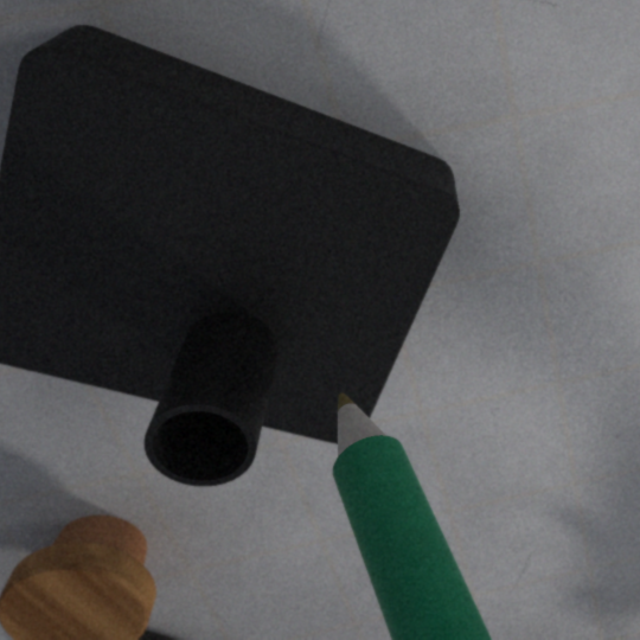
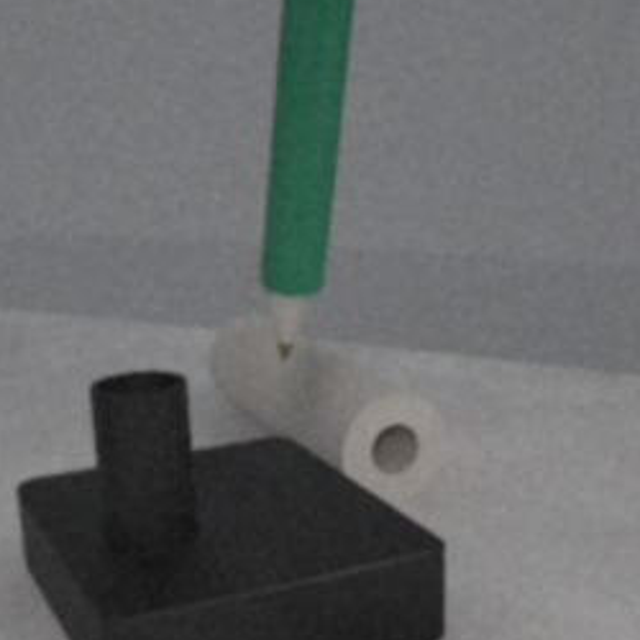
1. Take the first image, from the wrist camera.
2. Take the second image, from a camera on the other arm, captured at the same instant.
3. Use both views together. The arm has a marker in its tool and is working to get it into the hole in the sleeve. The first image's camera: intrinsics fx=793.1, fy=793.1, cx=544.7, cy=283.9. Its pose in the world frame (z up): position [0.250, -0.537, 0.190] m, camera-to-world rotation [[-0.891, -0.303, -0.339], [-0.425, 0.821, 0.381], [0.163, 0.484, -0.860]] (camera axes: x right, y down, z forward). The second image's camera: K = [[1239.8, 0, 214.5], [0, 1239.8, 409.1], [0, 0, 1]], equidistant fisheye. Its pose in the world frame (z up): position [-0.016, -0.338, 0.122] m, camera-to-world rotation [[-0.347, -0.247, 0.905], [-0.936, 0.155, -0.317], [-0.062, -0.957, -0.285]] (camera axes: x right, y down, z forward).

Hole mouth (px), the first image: (201, 446)
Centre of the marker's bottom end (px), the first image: (341, 395)
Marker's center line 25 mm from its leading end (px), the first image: (378, 486)
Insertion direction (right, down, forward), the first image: [-0.16, -0.48, 0.86]
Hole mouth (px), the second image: (138, 383)
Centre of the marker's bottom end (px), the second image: (284, 357)
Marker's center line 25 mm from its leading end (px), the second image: (294, 256)
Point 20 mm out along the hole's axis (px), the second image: (131, 297)
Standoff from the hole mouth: 7 mm
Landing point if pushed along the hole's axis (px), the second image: (285, 388)
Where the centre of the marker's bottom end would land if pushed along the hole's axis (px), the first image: (343, 376)

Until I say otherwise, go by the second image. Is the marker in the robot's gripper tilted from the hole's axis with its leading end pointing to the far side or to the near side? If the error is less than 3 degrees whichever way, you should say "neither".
Far side

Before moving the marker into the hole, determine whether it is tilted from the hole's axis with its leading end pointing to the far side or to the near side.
Far side

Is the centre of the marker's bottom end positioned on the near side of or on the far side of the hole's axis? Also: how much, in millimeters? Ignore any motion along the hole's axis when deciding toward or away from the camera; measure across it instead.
Near side, 12 mm

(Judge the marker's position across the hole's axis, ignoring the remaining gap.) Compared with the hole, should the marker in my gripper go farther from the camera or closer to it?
It should go farther from the camera.

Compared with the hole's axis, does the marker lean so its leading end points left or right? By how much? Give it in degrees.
Left, 6 degrees

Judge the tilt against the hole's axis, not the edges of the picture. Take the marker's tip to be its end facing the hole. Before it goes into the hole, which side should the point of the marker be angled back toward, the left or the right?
It should be angled back toward the right.
